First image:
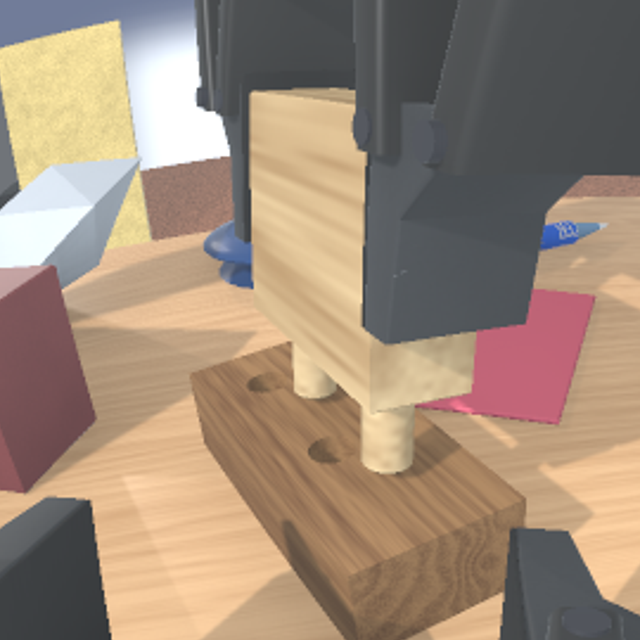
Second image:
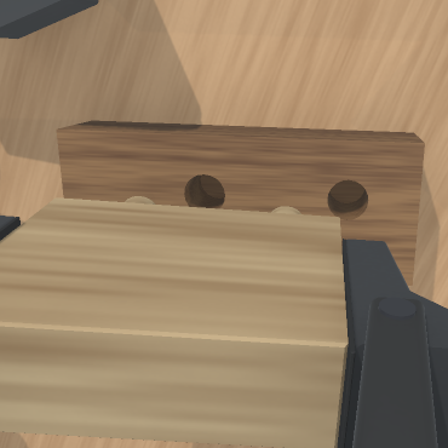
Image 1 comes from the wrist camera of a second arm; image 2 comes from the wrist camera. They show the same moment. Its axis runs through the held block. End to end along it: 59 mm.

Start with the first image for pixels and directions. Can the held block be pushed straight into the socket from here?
No. Tilt the held block's rear end 5° to the left and 4° nearer to the camera, pivoting on its leading end. Roll it 2° anticlockwise, as seen from its rear end. Shift the held block 9.3 mm to the left and 10.7 mm further from the camera. Then slide it straight in.

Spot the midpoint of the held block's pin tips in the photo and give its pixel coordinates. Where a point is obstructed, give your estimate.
(348, 424)

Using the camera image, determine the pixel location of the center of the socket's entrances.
(297, 413)

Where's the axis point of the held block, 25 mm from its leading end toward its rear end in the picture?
(348, 294)

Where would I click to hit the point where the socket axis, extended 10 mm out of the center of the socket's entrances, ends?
(290, 368)

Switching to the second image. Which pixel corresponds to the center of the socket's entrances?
(276, 197)

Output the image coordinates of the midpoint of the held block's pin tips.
(214, 218)

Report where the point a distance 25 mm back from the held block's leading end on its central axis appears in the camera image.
(189, 269)

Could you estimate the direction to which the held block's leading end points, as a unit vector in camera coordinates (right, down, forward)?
[0.00, -0.41, 0.91]

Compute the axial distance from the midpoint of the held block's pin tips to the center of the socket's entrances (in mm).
2.4

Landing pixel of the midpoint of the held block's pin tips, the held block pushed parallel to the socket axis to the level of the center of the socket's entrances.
(216, 215)

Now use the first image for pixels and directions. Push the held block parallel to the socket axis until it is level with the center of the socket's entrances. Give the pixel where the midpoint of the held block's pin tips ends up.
(349, 434)
